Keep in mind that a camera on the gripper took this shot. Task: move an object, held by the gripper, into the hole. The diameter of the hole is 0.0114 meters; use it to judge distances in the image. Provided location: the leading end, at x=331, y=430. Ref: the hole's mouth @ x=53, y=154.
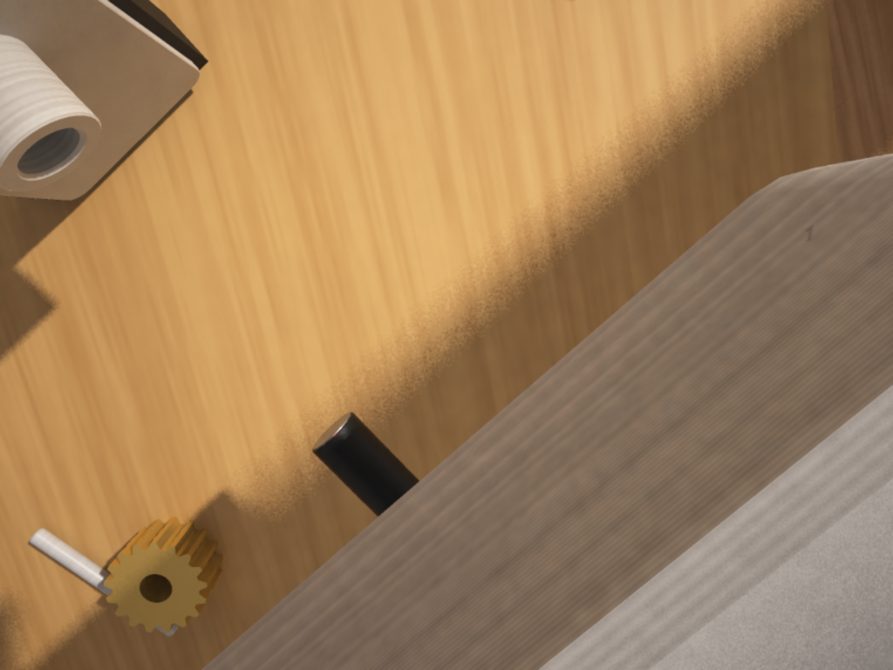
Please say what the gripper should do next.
It's lined up and straight, so guide it straight in.
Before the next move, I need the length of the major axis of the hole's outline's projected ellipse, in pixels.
70 px
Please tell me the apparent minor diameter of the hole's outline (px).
33 px
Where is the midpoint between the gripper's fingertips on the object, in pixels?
x=429, y=512
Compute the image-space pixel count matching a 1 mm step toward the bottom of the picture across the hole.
6.2
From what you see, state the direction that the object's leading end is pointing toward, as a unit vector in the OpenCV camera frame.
[-0.66, -0.73, -0.17]
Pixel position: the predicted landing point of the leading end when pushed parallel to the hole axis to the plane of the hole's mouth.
x=54, y=154
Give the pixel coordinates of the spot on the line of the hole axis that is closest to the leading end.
x=331, y=431
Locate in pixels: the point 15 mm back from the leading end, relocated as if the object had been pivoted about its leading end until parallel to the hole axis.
x=385, y=483
